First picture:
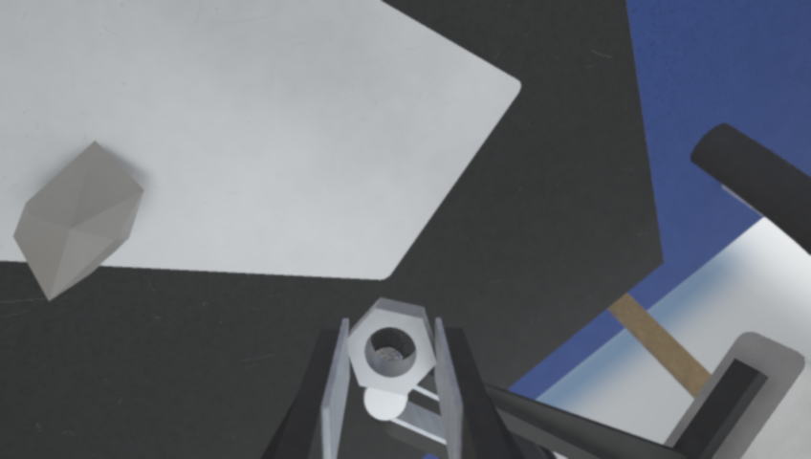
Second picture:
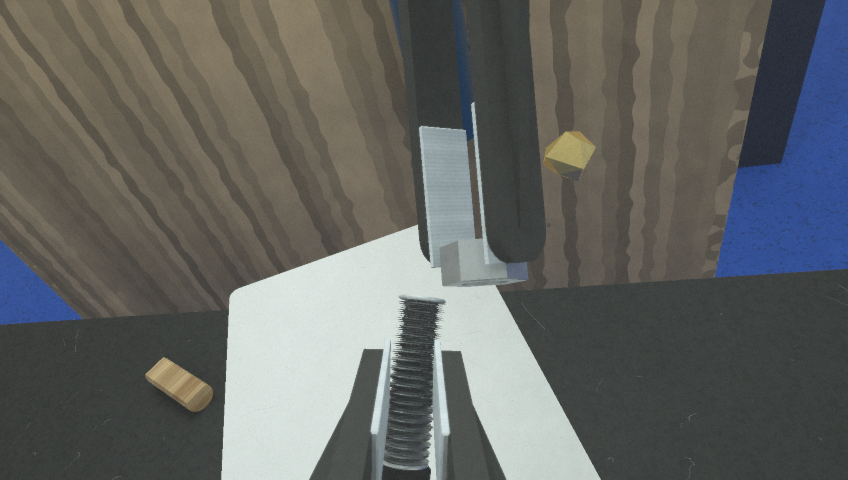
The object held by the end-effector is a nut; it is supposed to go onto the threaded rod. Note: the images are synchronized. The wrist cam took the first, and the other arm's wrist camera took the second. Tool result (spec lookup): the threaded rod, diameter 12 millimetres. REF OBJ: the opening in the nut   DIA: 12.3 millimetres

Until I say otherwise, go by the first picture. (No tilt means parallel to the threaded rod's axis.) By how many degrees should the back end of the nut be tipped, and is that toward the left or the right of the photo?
6°, toward the right.
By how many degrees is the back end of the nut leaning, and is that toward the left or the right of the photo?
6°, toward the left.
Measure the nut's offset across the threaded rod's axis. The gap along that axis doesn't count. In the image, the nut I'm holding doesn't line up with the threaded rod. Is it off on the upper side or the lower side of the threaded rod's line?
upper
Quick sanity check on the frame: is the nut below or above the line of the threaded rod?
Above
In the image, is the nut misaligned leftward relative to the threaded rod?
No
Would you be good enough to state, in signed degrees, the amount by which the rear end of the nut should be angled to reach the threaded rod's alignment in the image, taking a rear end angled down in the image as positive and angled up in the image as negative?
-8°
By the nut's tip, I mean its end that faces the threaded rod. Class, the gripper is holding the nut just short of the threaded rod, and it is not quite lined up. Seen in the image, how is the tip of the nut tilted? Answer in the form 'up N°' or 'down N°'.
up 8°
